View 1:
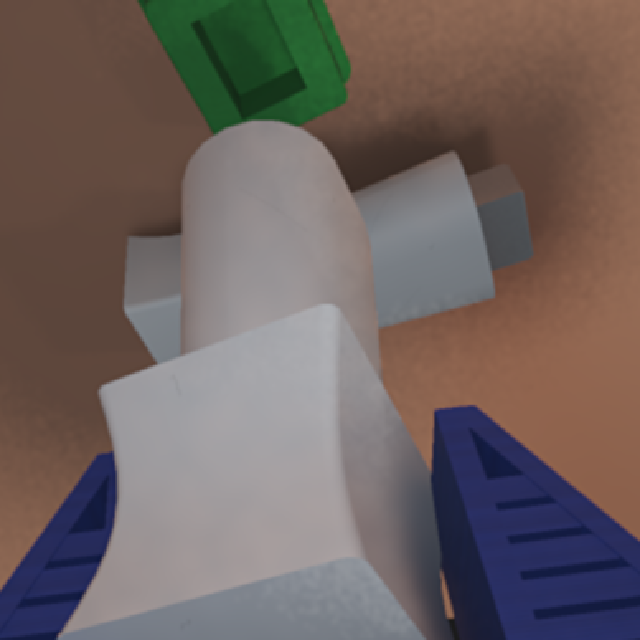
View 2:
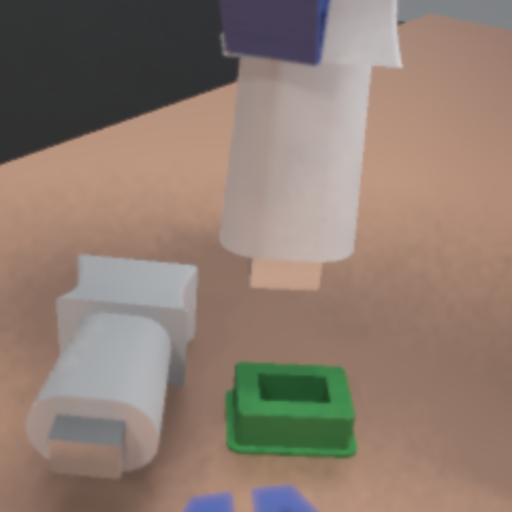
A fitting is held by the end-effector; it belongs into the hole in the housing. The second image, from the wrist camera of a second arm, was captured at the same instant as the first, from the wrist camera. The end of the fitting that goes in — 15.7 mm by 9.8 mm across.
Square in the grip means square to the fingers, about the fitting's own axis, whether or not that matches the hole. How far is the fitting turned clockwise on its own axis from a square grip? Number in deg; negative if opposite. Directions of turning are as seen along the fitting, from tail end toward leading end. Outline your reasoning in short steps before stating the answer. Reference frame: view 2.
Across its leading end, its midline runs from (250, 279) to (314, 282)
Square in the fingers, that would run from (252, 275) to (313, 287)
So it's rolled about 20° anticlockwise
Final answer: -20
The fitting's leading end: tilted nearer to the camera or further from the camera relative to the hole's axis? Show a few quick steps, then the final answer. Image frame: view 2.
Leading end at (282, 281)
30 mm back along its center line: (296, 148)
If it were straight, that would be at (297, 151)
The difference has a component of 3.6 px further from the camera
At about 1.63 px/mm, that's 3.6 / 1.63 = 2.2 mm
Its tail end leans asin(2.2 / 30) = 4° that way, so its leading end points nearer to the camera
Final answer: nearer
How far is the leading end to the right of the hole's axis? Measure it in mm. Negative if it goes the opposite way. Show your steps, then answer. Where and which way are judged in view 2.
Leading end at (282, 281), hole at (293, 388)
Gap along the axis ≈ 29.3 mm
Pushed straight in, it lands at (270, 385)
Its miss has a component of 23.5 px to the left
Scale that way ≈ 3.93 px/mm
Offset = 23.5 / 3.93 = 6.0 mm
Final answer: -6.0
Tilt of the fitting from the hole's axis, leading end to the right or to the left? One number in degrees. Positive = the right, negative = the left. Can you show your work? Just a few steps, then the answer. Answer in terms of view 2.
Leading end at (282, 281)
30 mm back along its center line: (296, 148)
If it were straight, that would be at (297, 151)
The difference has a component of 1.6 px to the left
At about 4.74 px/mm, that's 1.6 / 4.74 = 0.3 mm
Its tail end leans asin(0.3 / 30) = 1° that way, so its leading end points to the right
Final answer: 1
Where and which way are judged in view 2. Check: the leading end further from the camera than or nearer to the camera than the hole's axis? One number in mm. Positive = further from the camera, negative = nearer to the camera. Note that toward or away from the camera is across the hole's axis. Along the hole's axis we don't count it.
0.0
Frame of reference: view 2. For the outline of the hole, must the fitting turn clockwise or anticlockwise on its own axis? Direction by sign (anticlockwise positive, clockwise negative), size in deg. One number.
0
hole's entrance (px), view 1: (250, 57)
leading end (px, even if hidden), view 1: (277, 185)
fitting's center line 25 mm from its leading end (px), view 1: (282, 301)
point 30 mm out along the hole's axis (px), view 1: (265, 151)
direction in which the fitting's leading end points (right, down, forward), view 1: [-0.02, -0.73, 0.69]
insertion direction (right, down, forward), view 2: [-0.07, 0.77, 0.63]
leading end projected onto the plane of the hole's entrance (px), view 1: (262, 91)
